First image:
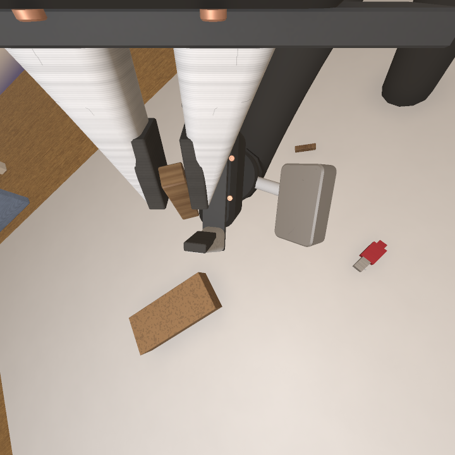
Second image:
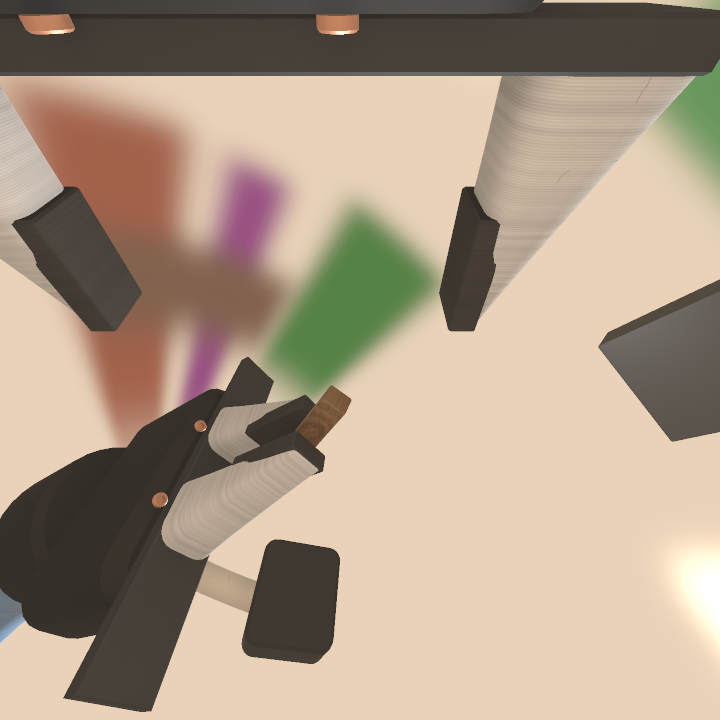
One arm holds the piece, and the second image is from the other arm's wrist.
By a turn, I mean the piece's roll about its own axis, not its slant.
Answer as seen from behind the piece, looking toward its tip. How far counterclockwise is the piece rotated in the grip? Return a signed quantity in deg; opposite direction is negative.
15
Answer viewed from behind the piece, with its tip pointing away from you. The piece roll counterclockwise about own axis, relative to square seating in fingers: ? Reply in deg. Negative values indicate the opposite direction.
15
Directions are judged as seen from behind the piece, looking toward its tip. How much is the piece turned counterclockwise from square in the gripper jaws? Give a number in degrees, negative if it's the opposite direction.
15
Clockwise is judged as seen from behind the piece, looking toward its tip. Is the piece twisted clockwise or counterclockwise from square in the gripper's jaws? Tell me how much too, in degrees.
15 degrees counterclockwise
